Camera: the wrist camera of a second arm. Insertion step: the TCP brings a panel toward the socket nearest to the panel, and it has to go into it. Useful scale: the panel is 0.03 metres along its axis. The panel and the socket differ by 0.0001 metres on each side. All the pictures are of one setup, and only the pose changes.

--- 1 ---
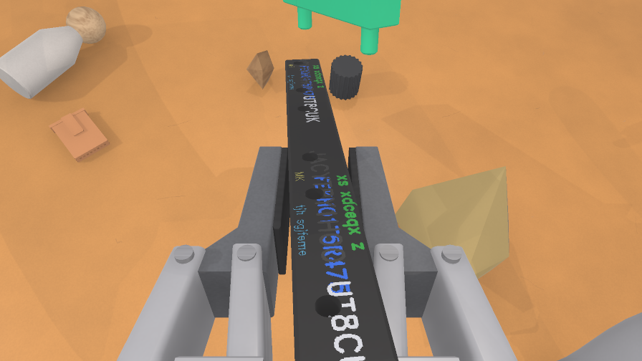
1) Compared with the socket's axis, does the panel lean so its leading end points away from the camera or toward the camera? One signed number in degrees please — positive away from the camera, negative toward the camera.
0

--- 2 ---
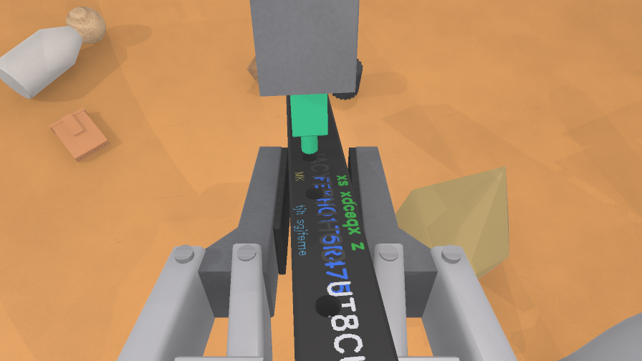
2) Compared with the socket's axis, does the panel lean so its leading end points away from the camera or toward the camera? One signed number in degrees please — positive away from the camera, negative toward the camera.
0

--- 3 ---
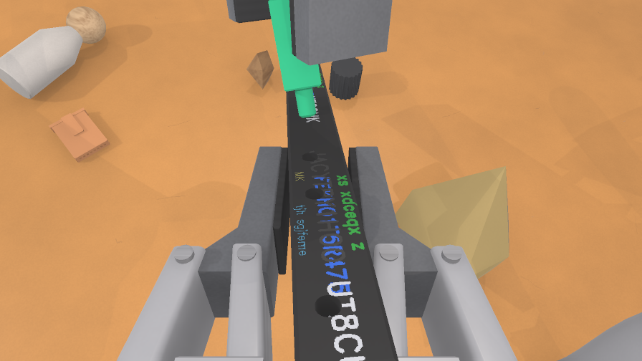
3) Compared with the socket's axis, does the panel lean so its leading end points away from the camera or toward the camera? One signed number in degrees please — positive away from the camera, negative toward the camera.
-17

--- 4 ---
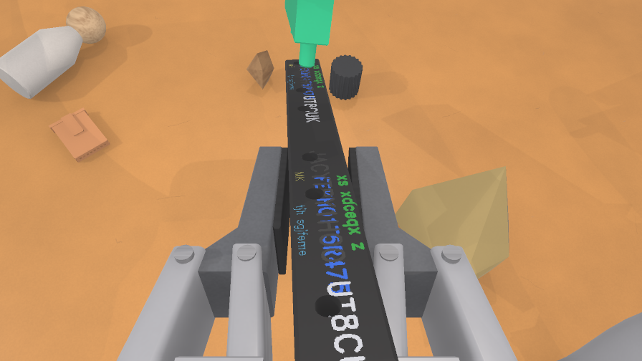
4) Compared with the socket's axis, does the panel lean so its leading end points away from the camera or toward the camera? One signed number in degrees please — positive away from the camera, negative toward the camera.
0

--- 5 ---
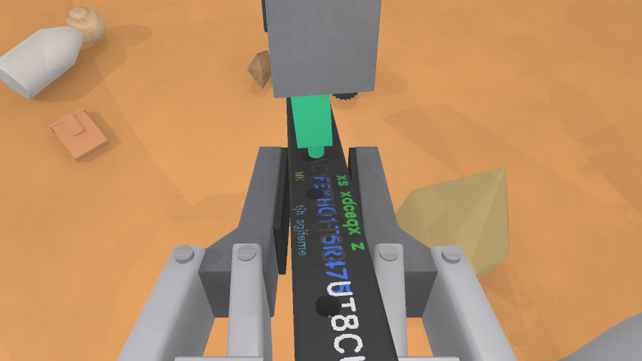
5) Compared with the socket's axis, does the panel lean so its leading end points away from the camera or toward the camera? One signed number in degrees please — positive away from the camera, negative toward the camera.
13

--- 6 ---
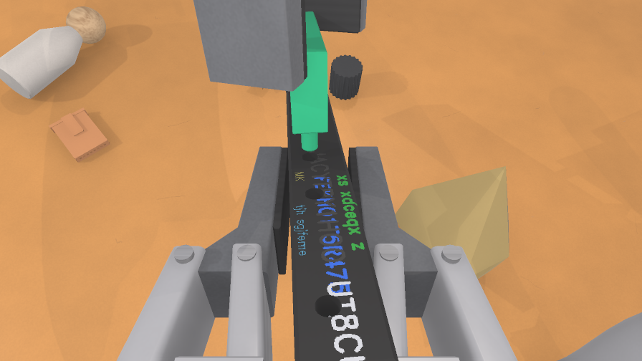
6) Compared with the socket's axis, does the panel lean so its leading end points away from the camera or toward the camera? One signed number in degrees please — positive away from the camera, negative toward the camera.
0

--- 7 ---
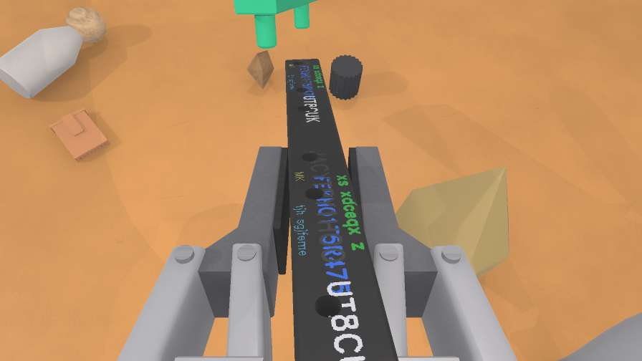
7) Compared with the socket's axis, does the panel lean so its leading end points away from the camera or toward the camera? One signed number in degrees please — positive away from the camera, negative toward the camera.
-6

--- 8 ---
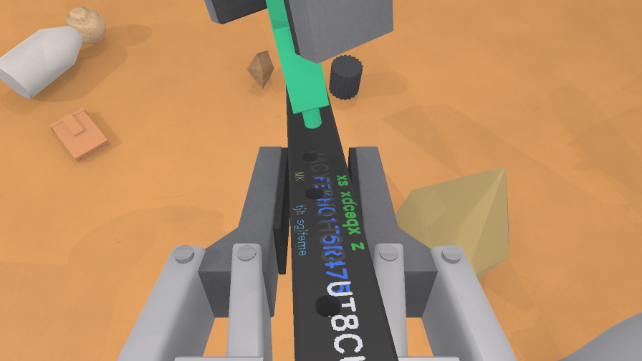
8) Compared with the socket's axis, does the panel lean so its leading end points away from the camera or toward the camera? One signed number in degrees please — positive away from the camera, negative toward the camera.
4
